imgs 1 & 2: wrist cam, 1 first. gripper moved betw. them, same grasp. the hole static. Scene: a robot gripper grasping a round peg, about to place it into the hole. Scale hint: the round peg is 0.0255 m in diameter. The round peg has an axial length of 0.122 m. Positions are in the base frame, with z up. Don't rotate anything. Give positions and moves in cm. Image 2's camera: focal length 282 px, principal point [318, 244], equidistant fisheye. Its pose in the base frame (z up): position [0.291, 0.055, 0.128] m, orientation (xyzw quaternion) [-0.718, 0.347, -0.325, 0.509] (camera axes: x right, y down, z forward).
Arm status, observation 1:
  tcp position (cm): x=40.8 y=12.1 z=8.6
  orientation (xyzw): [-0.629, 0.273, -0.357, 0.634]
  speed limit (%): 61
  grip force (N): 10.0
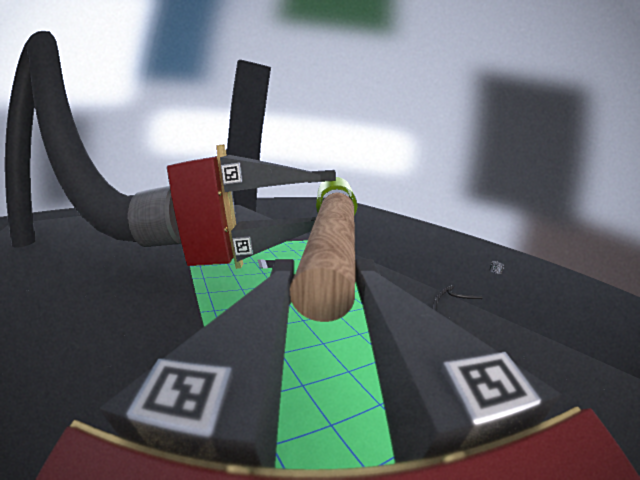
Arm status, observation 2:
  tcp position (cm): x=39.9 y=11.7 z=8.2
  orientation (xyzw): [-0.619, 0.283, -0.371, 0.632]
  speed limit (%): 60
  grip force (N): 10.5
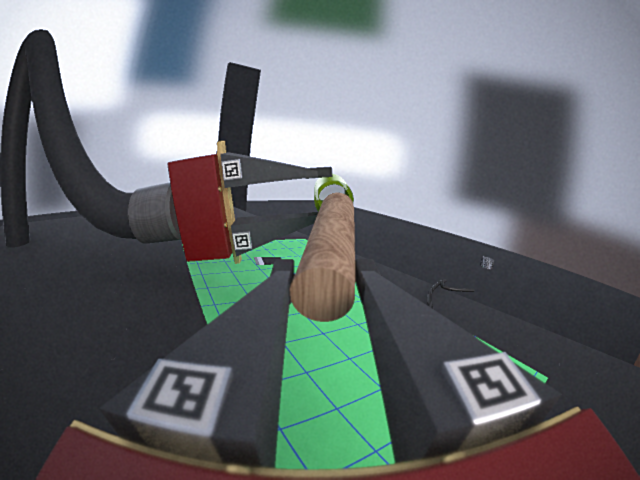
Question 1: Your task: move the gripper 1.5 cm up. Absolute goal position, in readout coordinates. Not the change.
x=39.9 y=11.7 z=9.7
